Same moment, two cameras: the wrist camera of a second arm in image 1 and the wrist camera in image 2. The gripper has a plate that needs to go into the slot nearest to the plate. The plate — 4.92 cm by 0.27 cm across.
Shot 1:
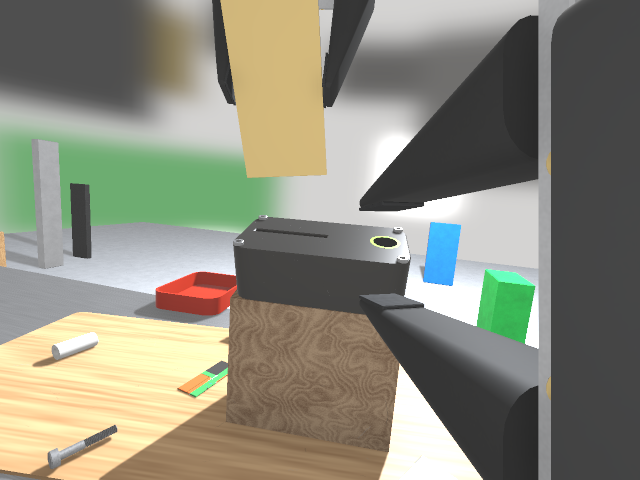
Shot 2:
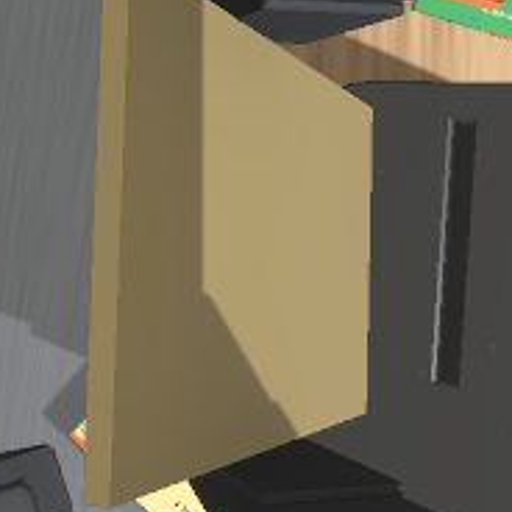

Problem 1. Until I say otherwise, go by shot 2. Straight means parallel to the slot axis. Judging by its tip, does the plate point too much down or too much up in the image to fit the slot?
down
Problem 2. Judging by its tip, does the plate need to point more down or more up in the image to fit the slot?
up
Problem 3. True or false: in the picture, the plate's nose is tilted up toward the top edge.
False
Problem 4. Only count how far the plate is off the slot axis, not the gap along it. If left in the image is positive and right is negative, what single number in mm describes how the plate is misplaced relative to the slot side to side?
+7.4 mm
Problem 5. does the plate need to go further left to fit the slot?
no
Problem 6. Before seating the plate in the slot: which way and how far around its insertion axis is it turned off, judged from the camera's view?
counterclockwise 4°
